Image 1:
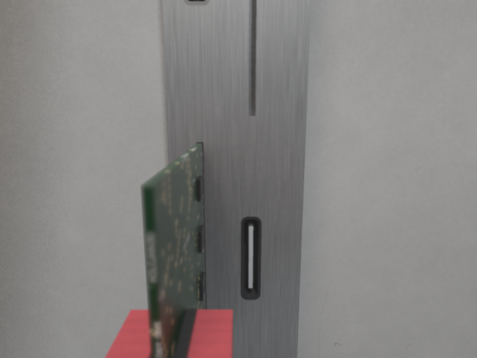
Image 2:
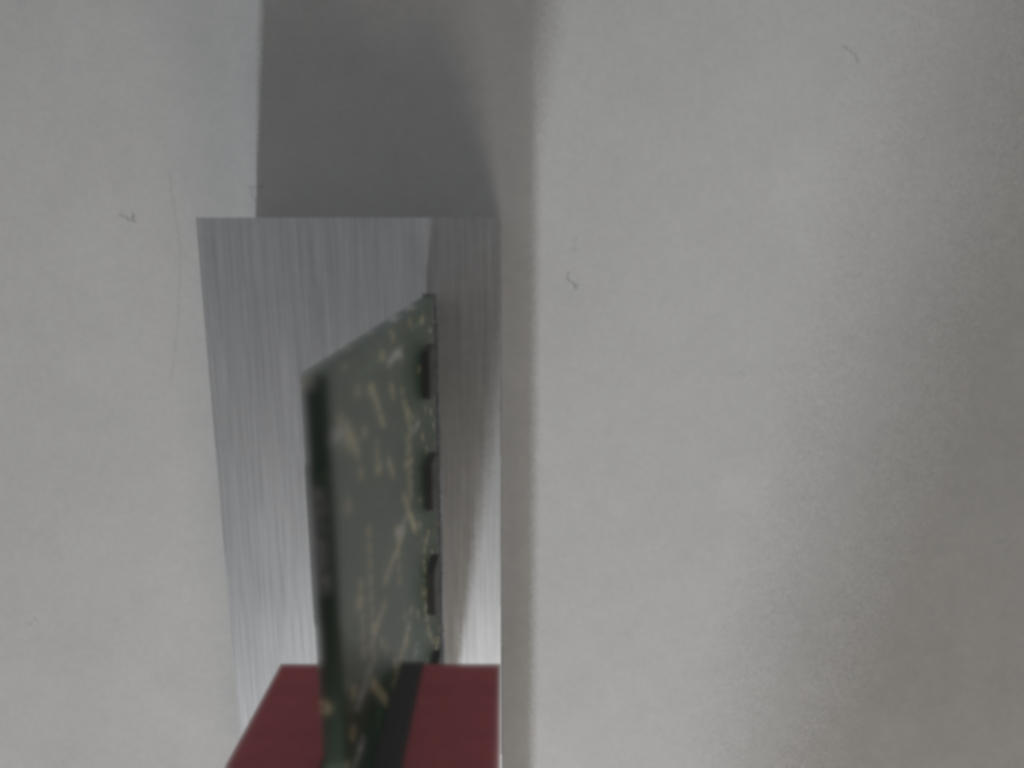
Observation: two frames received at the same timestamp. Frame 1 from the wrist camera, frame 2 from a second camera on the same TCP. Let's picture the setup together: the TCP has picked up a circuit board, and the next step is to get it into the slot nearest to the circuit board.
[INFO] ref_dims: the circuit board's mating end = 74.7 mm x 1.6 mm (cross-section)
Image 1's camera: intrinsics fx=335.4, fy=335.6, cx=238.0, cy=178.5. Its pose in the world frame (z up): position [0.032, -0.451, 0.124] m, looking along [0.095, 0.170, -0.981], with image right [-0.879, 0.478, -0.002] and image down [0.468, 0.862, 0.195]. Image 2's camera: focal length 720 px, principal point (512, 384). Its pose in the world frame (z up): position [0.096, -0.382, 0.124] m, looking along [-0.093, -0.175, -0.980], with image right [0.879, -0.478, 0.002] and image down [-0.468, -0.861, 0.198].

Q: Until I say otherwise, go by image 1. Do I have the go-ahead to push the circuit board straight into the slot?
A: Yes. It's lined up and straight, so guide it straight in.
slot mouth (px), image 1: (202, 259)
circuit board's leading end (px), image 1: (202, 261)
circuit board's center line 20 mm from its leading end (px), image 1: (193, 295)
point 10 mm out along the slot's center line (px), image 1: (198, 273)
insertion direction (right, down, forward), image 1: [0.00, -0.19, 0.98]
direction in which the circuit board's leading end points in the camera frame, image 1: [0.00, -0.20, 0.98]
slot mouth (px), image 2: (435, 546)
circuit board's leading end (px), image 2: (433, 552)
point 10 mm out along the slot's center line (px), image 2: (428, 577)
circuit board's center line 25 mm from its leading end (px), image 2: (410, 646)
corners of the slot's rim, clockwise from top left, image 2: (422, 301), (437, 301), (447, 760), (434, 760)
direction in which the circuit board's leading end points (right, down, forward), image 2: [0.00, -0.20, 0.98]
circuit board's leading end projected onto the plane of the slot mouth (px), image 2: (435, 546)
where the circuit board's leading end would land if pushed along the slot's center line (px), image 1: (202, 259)

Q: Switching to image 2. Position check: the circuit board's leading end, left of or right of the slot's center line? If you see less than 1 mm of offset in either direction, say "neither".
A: neither
